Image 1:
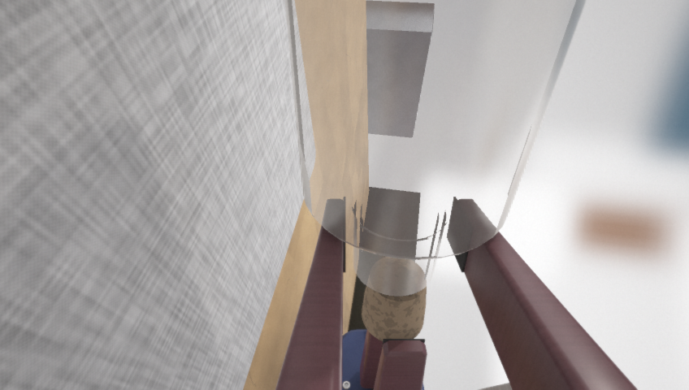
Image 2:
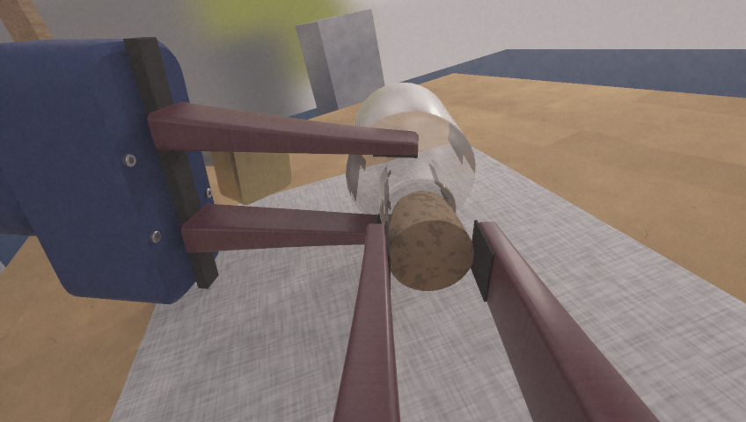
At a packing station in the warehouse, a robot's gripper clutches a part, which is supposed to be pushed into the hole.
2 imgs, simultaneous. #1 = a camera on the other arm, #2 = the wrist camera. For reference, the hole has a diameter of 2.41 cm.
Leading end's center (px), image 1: (397, 277)
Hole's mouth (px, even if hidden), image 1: (393, 263)
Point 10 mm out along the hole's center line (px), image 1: (390, 281)
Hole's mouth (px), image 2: (417, 212)
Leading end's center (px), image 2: (420, 217)
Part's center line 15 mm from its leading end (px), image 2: (426, 241)
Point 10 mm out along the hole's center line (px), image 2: (420, 226)
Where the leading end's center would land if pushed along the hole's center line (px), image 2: (418, 207)
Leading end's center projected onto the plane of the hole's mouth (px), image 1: (399, 262)

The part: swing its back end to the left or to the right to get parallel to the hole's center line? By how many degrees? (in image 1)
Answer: 0°
